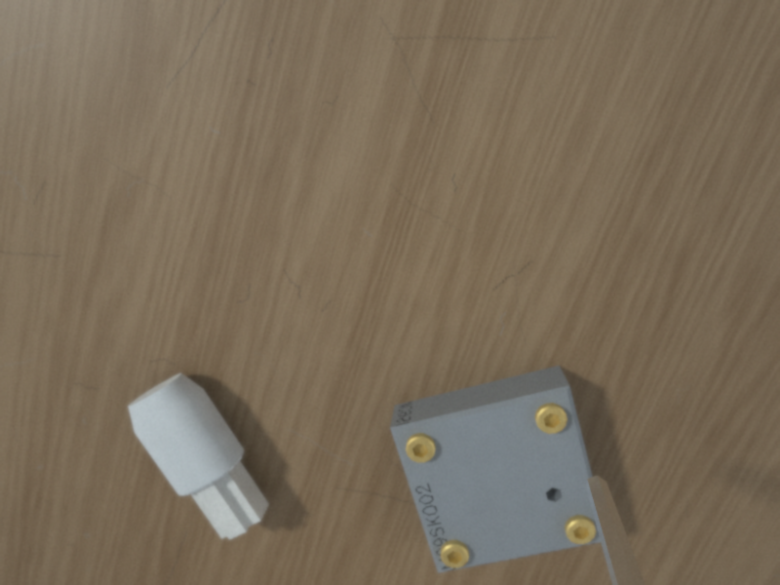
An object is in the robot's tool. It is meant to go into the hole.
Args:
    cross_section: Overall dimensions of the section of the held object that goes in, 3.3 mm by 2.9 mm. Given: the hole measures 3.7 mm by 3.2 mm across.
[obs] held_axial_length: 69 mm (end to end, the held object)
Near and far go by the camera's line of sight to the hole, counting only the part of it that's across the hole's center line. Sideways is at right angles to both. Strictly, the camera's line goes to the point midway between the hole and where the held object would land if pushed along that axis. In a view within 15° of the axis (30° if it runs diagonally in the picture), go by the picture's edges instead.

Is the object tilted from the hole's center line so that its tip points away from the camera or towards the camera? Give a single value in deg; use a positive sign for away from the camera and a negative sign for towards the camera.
14
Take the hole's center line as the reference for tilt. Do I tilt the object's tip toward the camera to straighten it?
Yes.
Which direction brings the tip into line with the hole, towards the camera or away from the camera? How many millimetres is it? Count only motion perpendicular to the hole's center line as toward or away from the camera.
Away, 20.4 mm
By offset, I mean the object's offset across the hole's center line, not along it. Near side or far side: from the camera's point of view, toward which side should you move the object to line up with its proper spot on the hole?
Far side
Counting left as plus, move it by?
7.8 mm
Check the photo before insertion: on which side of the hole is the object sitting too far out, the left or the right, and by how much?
The right, 7.8 mm
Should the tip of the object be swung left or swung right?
It should be swung left.
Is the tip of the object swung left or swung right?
It's swung right.
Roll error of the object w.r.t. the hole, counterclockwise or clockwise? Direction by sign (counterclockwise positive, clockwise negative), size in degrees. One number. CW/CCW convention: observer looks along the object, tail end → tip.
-18
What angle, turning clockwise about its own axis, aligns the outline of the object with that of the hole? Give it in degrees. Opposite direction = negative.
-18
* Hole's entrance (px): x=554, y=494
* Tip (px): x=596, y=484
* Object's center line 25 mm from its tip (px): x=622, y=565
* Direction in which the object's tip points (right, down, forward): [0.23, -0.04, 0.97]
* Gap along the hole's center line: 30.1 mm
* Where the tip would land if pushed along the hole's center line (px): x=559, y=403
